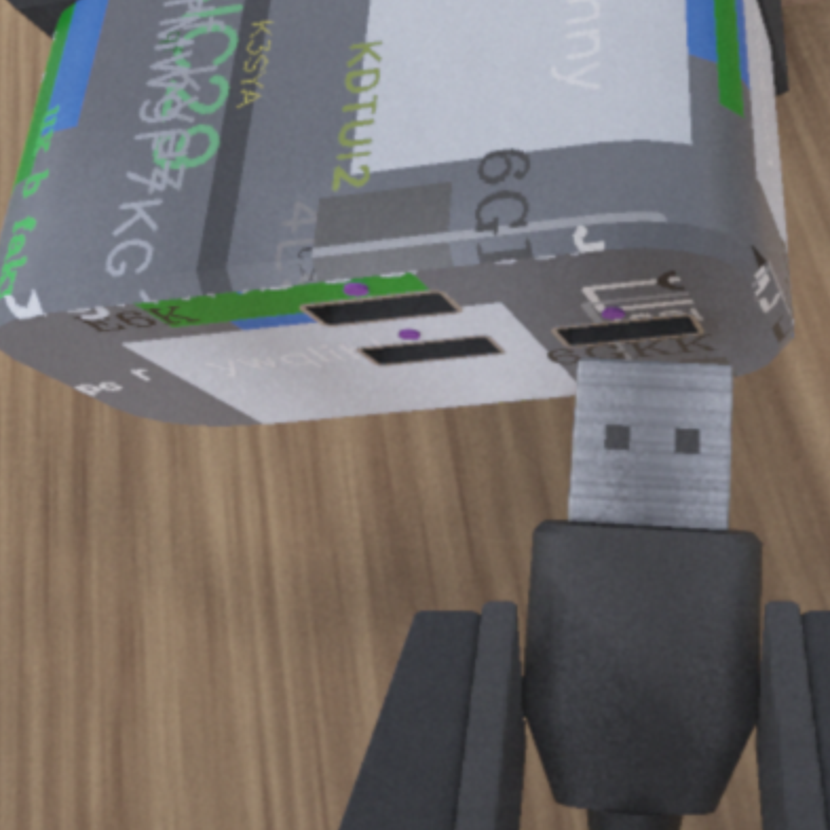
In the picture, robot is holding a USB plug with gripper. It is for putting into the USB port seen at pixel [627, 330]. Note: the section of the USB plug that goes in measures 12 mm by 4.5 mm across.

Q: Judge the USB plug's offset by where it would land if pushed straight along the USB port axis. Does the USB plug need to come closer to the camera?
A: No.

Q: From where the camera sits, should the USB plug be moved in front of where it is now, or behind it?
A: behind

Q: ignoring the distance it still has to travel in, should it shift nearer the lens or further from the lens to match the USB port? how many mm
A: further from the lens, 14.0 mm

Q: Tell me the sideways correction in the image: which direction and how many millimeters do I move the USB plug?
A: Left, 2.3 mm

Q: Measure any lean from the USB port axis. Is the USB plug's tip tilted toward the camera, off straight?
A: Yes.

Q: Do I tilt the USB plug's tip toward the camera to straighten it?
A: No.

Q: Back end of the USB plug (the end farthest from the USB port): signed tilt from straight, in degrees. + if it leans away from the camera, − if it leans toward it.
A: 15°

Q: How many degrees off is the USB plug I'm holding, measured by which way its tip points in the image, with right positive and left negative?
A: 4°

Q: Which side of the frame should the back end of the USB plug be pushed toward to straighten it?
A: Right
